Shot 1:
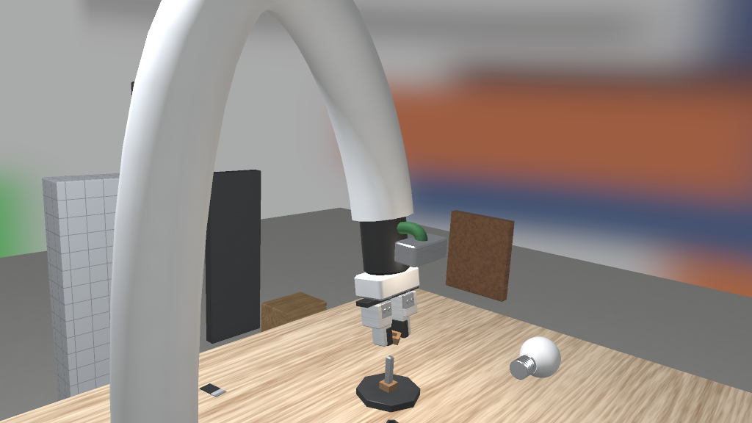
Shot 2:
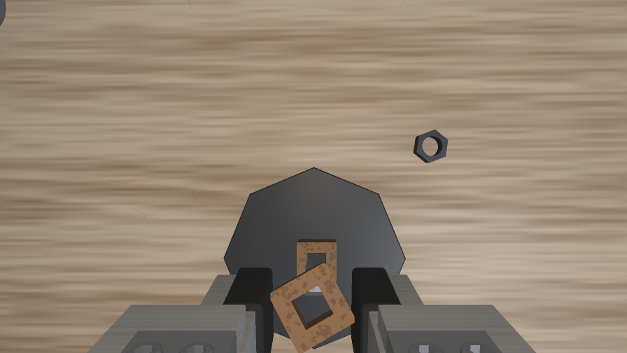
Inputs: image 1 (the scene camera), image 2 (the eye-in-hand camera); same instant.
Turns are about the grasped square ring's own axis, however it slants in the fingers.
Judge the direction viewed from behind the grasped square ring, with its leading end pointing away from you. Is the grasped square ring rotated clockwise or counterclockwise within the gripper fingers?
Counterclockwise

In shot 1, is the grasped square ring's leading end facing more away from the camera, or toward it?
Away
